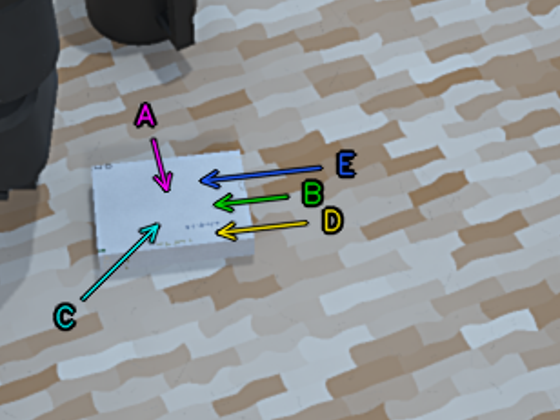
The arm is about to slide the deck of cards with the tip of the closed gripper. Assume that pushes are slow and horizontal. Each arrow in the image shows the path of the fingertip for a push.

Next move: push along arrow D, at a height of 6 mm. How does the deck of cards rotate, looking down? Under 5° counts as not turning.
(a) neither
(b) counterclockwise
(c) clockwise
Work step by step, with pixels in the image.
The push goes from (305, 223) to (219, 232).
In the image, it goes mostly left.
The center of mass is at (171, 209).
The push's line passes below the center of mass.
Pushing left, below the center of mass, turns it clockwise.
Answer: c
